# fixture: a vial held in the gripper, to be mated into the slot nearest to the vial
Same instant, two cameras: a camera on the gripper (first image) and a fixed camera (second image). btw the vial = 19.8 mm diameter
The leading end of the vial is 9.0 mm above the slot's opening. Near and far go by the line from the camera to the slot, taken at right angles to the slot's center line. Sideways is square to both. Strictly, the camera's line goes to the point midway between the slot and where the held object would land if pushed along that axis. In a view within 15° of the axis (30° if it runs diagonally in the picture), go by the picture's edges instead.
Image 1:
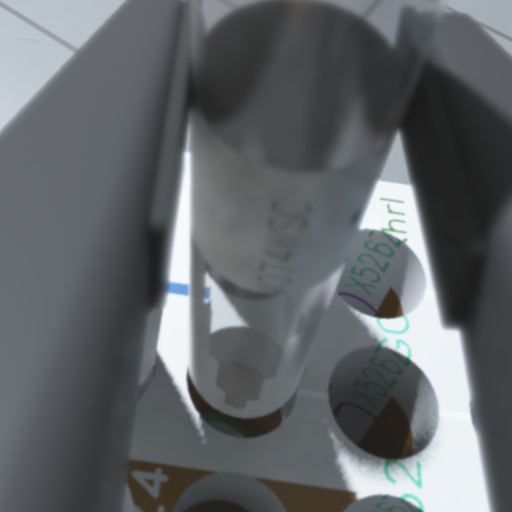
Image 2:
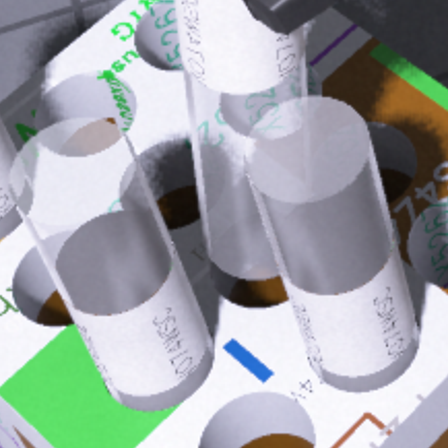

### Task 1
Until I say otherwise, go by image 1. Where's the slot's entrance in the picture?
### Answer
x=242, y=379

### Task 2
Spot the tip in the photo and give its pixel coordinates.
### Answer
x=244, y=358

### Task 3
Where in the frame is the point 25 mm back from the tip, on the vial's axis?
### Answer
x=254, y=305

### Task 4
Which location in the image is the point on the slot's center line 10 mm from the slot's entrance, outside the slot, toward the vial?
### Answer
x=250, y=356

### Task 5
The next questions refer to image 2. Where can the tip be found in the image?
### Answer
x=258, y=235

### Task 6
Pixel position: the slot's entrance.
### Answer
x=264, y=259

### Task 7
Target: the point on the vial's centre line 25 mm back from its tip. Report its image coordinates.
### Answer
x=252, y=153

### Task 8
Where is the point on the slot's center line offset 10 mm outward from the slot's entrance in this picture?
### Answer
x=254, y=230

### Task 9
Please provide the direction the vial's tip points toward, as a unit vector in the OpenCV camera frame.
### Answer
[-0.05, 0.69, 0.72]

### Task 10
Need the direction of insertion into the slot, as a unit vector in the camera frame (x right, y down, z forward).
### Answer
[0.08, 0.67, 0.74]

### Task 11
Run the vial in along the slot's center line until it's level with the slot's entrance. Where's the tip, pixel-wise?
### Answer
x=267, y=261

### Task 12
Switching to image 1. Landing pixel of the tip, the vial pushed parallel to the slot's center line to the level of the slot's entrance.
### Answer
x=237, y=379

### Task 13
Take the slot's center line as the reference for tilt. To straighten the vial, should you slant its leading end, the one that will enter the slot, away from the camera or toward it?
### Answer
toward

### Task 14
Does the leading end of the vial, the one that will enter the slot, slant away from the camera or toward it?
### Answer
away

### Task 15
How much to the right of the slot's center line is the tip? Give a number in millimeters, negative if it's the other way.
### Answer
-1

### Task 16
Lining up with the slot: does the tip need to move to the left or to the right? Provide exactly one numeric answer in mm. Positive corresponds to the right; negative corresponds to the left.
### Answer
1
